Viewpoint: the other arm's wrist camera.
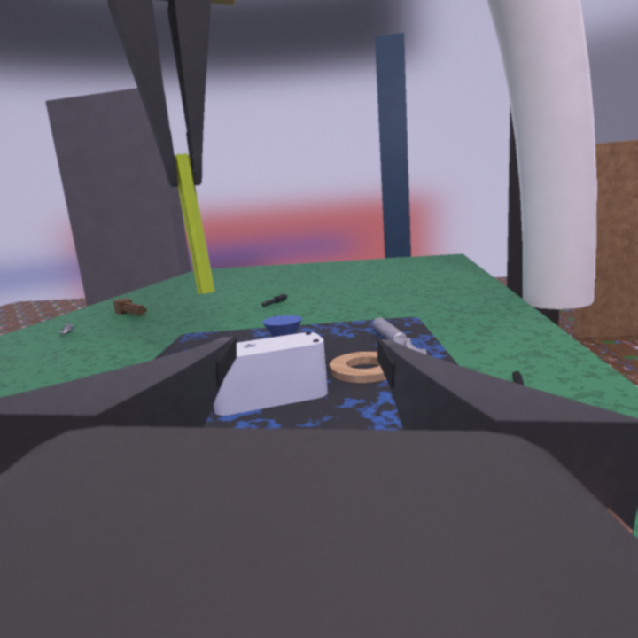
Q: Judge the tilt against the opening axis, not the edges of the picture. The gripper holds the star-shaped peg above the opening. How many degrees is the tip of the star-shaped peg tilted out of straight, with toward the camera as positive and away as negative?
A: +6°
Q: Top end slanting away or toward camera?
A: away
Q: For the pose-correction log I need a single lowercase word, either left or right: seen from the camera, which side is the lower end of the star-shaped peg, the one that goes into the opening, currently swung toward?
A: right
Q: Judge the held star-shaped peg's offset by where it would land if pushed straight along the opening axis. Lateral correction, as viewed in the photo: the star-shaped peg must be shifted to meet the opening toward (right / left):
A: Right
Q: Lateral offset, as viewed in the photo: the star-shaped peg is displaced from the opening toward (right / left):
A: Left
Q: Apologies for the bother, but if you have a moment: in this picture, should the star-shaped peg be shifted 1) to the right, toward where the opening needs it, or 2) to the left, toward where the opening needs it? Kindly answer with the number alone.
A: 1
